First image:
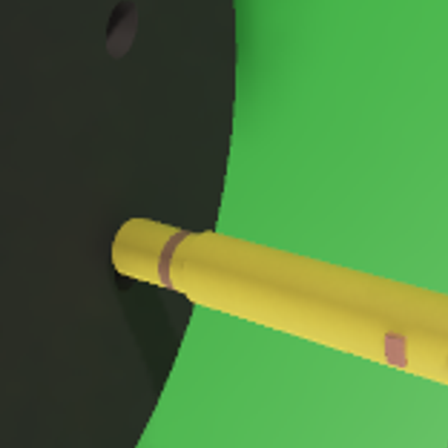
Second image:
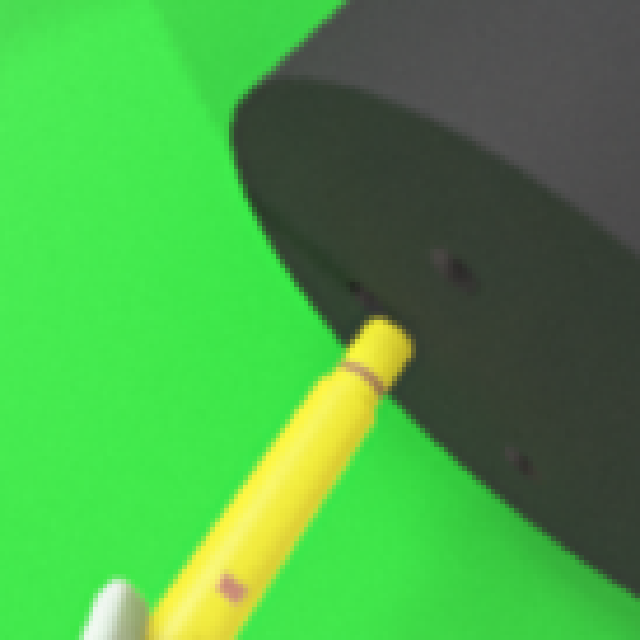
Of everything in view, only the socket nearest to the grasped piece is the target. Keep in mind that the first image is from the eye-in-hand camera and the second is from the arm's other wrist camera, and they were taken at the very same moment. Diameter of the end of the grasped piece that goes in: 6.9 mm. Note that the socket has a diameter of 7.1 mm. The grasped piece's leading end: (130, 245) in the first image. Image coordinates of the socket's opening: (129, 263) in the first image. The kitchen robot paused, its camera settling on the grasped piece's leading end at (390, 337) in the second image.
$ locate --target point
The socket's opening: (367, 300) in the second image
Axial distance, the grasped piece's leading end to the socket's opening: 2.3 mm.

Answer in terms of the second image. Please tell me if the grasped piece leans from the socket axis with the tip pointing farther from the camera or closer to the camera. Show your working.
If it were straight, the grasped piece would be seen about 74° from end-on
It's seen about 64° from end-on
Its tail end leans 74 - 64 = 10° closer to the camera, so its tip points farther from the camera
Final answer: Farther
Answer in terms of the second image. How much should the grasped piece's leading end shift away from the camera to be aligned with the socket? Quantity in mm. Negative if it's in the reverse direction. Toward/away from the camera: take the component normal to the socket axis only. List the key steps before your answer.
The second image: tip at (390, 337), socket at (367, 300)
The first image: tip at (130, 245), socket at (129, 263)
Let g be the gap along the axis, d the offset away from the second image's camera, and s the offset to the right in the second image
s ≈ 5.6 mm
In the second image it looks 1.4 mm out along the axis: 0.96 g + 0.29 d - 0.01 s = 1.4
In the first image it looks -2.0 mm across the axis (down is positive): -0.73 d - 0.69 s = -2.0
Solving: g = 2.3 mm, d = -2.6 mm
Final answer: 2.6
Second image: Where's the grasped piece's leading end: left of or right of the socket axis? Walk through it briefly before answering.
Tip at (390, 337), socket at (367, 300)
Gap along the axis ≈ 2.3 mm
Pushed straight in, it lands at (401, 325)
Its miss has a component of 41.7 px right
Scale that way ≈ 7.39 px/mm
Offset = 41.7 / 7.39 = 5.6 mm
Final answer: Right
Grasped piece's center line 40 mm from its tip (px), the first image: (414, 329)
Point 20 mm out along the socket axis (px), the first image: (278, 300)
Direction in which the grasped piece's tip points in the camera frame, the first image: [-0.85, -0.14, 0.50]
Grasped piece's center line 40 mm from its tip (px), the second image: (221, 585)
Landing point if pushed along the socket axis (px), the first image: (113, 241)
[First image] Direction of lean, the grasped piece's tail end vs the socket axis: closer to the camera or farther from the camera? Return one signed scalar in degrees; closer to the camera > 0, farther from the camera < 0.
13
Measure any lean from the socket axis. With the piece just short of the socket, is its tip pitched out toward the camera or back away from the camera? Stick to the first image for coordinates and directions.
Back away from the camera
